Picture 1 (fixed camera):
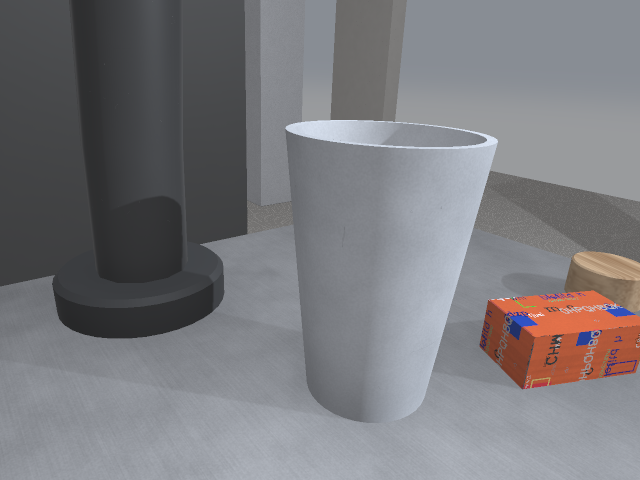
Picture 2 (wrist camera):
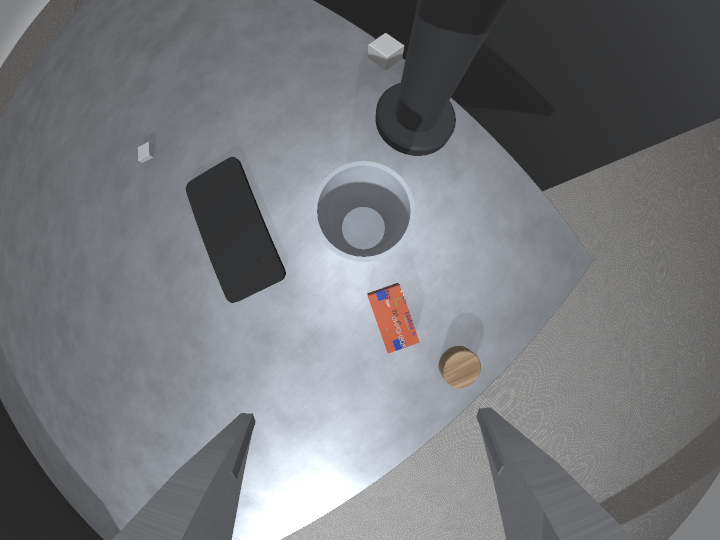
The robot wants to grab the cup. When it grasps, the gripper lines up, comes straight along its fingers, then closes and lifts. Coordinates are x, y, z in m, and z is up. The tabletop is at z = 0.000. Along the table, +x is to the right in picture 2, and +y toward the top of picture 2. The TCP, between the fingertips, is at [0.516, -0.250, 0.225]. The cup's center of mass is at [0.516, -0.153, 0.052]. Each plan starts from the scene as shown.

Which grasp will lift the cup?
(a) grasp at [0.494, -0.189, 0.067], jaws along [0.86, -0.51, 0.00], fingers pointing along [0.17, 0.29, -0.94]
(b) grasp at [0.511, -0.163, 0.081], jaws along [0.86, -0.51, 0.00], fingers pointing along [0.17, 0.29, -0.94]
(b)

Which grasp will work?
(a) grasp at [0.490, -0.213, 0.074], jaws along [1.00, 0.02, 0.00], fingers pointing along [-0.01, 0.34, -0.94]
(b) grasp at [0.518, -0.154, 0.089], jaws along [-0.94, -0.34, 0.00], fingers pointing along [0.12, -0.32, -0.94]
(b)
